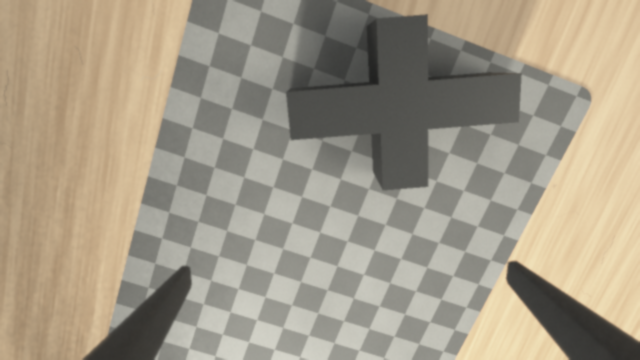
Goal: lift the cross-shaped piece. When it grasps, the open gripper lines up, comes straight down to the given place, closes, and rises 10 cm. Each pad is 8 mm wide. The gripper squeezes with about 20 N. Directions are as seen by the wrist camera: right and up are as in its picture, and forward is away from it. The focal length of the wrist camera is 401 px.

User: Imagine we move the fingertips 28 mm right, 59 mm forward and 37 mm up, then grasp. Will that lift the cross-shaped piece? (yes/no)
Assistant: yes

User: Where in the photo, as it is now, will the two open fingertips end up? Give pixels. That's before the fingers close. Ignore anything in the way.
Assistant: [294, 163] and [507, 160]

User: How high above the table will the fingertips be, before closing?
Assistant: 28 mm

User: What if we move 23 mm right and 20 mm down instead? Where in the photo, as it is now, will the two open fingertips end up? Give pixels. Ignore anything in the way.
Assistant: [266, 342] and [581, 337]

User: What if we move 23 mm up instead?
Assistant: [191, 201] and [506, 196]
